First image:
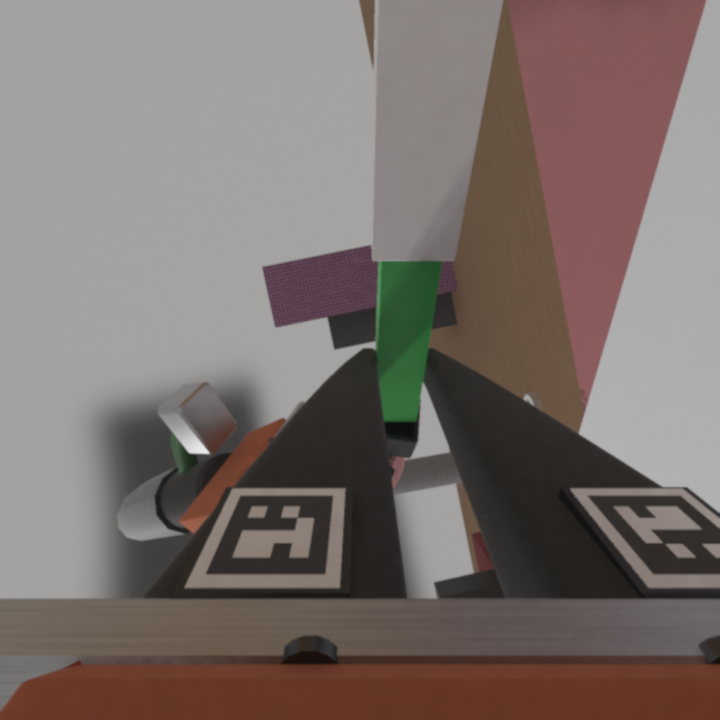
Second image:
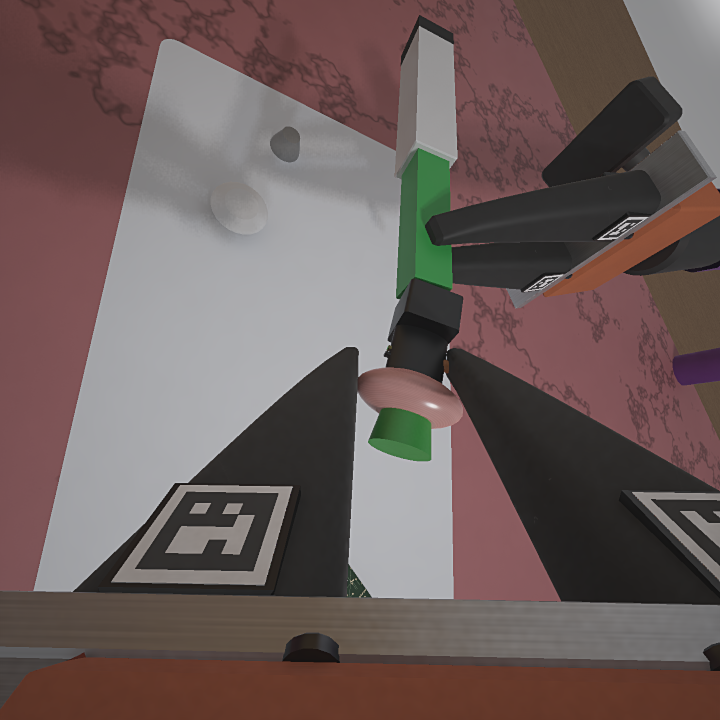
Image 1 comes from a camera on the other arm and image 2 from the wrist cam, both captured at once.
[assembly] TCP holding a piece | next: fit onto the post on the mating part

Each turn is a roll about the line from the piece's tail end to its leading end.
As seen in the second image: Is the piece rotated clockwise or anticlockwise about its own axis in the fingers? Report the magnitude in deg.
Clockwise, 15 degrees

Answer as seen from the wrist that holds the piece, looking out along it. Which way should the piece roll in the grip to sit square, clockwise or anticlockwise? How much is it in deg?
Anticlockwise, 15 degrees

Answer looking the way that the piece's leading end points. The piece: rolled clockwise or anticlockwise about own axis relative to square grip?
Clockwise
